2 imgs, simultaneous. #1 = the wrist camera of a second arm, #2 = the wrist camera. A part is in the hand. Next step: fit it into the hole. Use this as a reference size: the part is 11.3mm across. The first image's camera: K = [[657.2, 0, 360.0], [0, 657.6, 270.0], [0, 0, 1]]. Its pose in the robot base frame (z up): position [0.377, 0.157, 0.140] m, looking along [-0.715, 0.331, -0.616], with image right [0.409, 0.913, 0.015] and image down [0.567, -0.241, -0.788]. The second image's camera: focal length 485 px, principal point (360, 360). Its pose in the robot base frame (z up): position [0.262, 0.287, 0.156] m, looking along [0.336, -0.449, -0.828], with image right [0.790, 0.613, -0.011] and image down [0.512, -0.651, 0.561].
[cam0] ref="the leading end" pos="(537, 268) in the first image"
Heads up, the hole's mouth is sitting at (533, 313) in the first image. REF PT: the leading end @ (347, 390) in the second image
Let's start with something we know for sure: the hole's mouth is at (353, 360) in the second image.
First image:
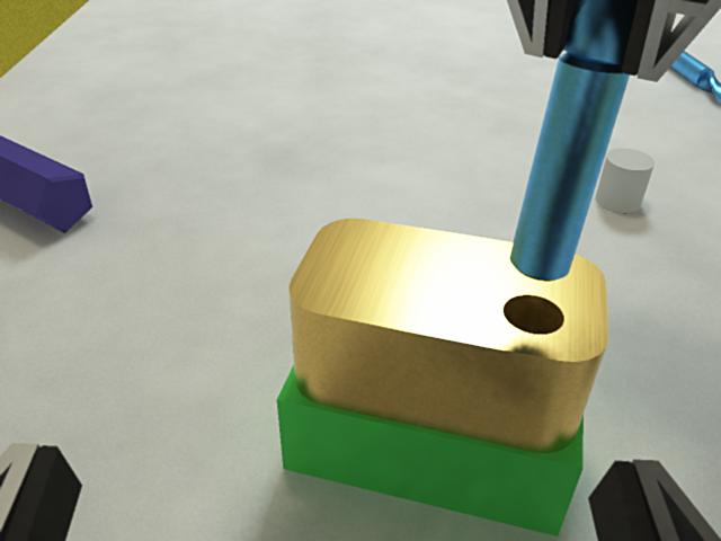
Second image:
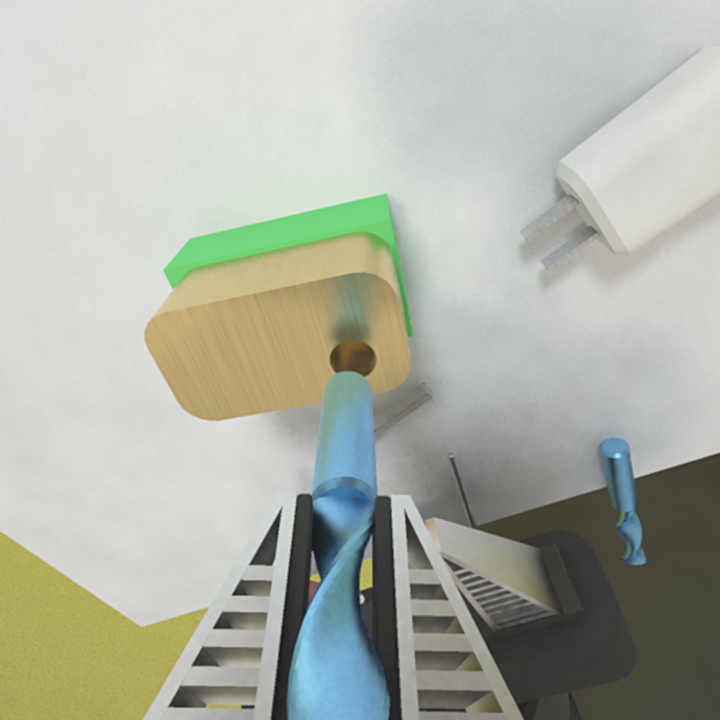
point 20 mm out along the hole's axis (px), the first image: (552, 231)
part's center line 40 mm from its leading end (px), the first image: (597, 51)
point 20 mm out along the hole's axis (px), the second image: (351, 410)
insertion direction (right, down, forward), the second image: [0.01, -0.56, 0.83]
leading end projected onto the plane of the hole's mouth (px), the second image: (349, 362)
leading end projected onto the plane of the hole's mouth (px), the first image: (527, 314)
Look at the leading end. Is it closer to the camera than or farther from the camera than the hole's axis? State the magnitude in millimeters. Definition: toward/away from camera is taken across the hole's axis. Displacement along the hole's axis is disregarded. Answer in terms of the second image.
farther, 0.8 mm
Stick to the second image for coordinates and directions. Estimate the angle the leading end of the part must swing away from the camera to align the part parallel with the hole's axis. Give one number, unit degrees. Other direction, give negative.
-8
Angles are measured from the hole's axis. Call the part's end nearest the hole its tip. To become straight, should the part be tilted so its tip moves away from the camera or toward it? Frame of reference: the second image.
It should be tilted so its tip moves toward the camera.
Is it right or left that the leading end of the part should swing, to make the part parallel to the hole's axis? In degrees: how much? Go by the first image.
right, 2°
